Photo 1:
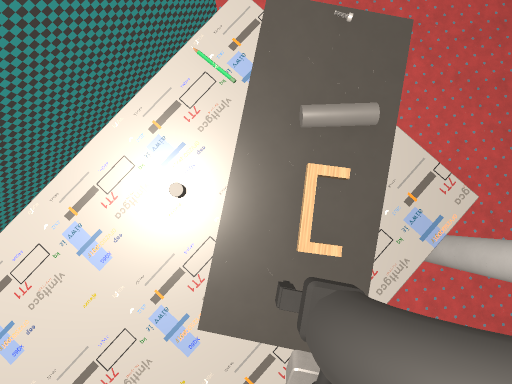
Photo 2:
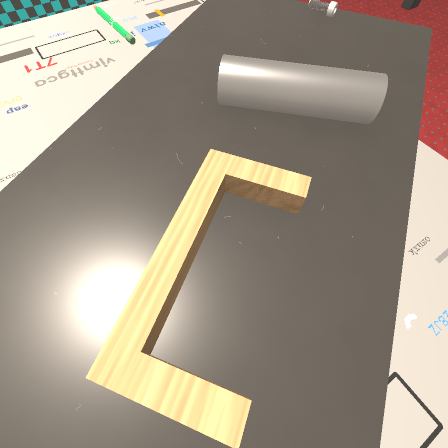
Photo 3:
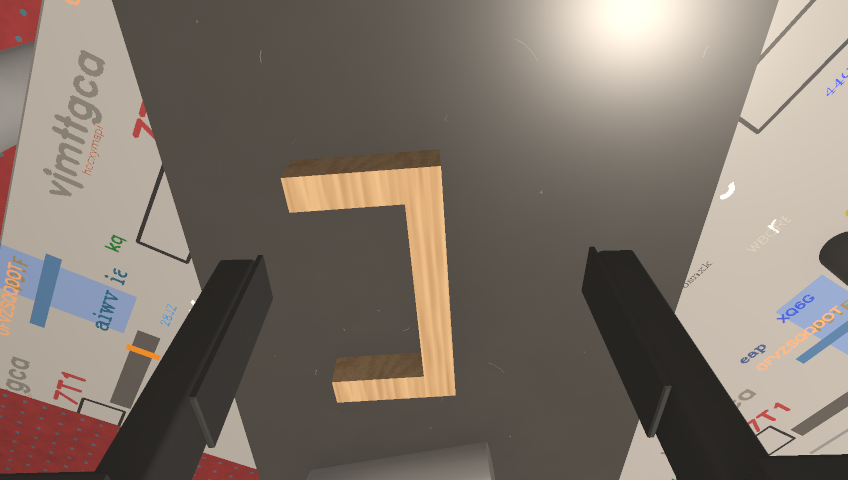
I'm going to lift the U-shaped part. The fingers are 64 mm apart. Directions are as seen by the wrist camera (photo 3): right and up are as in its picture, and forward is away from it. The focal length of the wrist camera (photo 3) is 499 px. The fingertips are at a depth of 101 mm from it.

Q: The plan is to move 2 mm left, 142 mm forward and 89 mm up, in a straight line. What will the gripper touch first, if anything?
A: The table

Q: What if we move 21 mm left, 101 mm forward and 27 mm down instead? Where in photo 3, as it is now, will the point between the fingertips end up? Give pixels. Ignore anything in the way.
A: (374, 322)

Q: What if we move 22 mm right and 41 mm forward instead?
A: (503, 263)

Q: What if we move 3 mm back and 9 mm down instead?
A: (426, 319)

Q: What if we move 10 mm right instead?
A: (475, 272)
